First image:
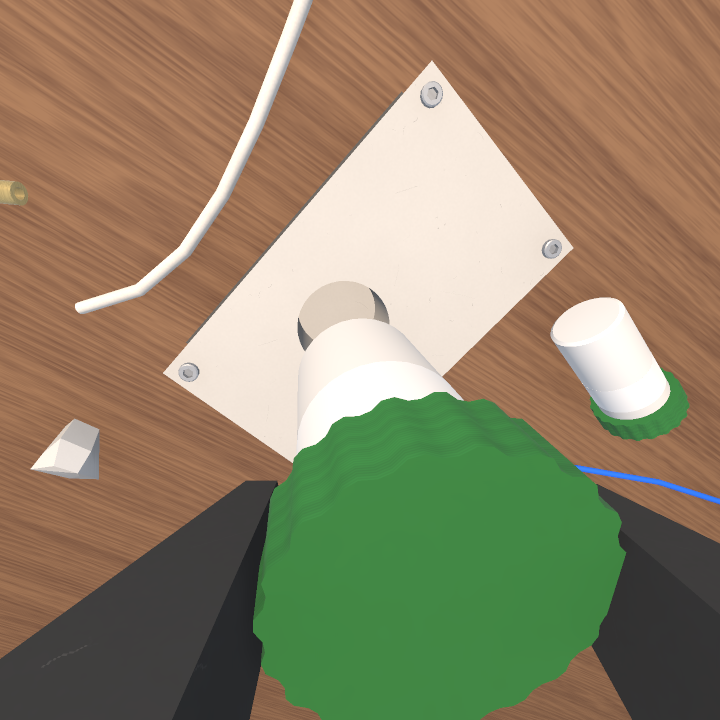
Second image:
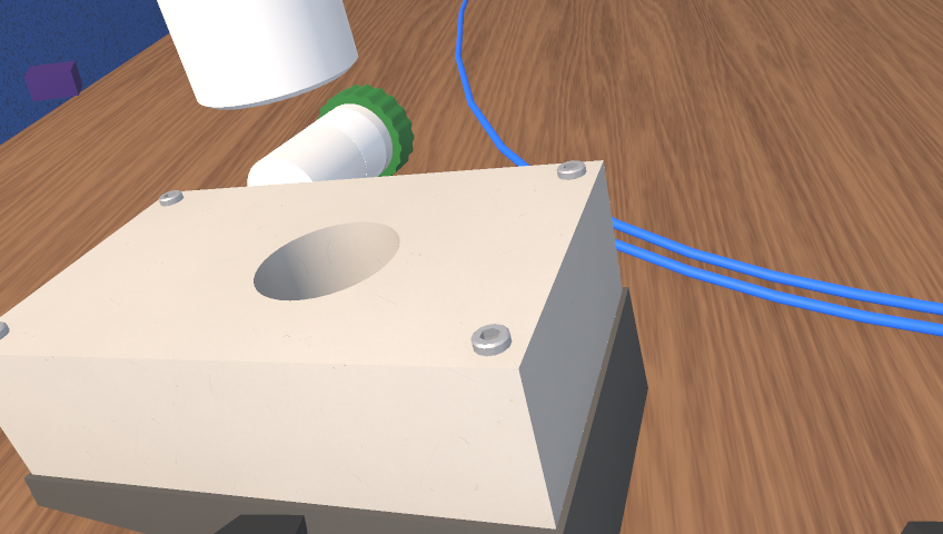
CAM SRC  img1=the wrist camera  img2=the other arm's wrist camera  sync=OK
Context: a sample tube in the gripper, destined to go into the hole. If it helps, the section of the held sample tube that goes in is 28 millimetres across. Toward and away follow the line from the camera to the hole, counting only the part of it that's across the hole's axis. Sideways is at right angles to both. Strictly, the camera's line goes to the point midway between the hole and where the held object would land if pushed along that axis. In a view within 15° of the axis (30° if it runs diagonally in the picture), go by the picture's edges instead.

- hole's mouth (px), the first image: (344, 327)
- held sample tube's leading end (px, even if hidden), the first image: (359, 376)
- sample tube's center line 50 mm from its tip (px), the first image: (424, 548)
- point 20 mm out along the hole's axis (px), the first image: (352, 347)
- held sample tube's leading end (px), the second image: (280, 81)
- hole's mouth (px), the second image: (326, 258)
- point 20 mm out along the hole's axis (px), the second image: (293, 162)
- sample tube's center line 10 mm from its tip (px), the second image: (260, 23)
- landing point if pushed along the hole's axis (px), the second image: (339, 253)
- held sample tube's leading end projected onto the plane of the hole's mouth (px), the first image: (343, 335)
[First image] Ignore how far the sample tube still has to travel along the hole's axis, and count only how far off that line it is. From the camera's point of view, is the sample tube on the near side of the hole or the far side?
The far side.
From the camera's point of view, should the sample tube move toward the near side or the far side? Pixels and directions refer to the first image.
Toward the near side.
